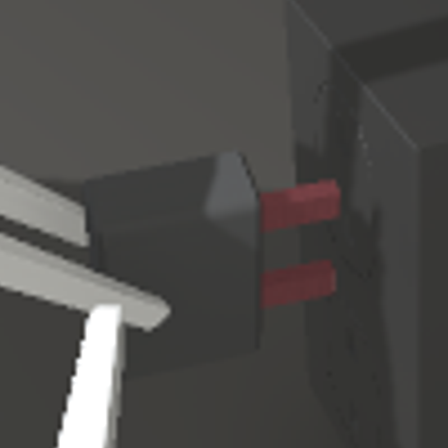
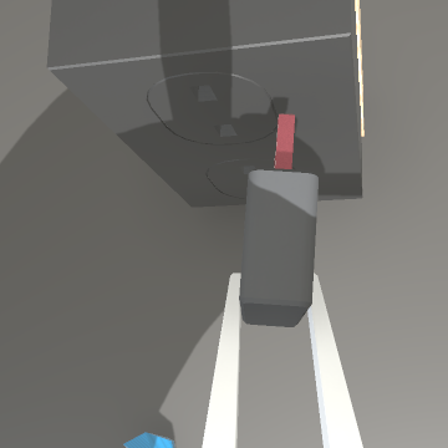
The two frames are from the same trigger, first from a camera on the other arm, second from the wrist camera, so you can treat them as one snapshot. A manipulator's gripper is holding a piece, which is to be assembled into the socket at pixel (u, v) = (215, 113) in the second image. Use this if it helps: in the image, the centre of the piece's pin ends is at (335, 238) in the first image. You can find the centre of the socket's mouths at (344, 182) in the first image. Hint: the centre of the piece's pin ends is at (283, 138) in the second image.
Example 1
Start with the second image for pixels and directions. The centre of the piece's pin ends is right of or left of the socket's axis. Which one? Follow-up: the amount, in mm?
Right, 18.9 mm

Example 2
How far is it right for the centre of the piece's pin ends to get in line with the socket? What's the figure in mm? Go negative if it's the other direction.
-18.9

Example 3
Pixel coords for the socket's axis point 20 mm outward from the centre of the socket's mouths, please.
(213, 181)

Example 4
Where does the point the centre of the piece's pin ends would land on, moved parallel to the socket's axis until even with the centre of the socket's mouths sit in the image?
(284, 106)

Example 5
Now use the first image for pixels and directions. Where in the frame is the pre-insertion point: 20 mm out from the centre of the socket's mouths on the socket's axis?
(254, 204)

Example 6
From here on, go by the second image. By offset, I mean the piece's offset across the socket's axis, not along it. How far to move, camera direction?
5.1 mm away from the camera.

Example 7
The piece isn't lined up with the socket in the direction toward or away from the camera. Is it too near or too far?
Too near

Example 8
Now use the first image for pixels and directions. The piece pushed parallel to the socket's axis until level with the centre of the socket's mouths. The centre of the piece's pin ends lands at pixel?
(379, 227)

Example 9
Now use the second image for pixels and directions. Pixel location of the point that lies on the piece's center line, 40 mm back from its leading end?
(274, 284)

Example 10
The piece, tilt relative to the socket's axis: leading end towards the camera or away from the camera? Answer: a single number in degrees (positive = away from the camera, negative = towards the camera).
0

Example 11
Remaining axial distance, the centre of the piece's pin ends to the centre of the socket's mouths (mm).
9.3 mm

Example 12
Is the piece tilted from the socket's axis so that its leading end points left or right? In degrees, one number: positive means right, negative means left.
3

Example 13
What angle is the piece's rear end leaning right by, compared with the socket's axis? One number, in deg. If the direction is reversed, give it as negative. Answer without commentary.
-3

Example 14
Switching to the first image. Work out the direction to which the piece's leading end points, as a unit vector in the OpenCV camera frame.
[0.96, -0.21, 0.16]

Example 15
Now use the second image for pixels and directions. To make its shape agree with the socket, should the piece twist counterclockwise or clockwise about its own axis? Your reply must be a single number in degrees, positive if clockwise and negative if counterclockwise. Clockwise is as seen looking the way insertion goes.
-12

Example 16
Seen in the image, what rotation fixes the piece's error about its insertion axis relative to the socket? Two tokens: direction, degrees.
anticlockwise 12

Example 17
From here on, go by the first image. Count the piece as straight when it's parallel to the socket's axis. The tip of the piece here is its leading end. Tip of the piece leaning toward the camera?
Yes
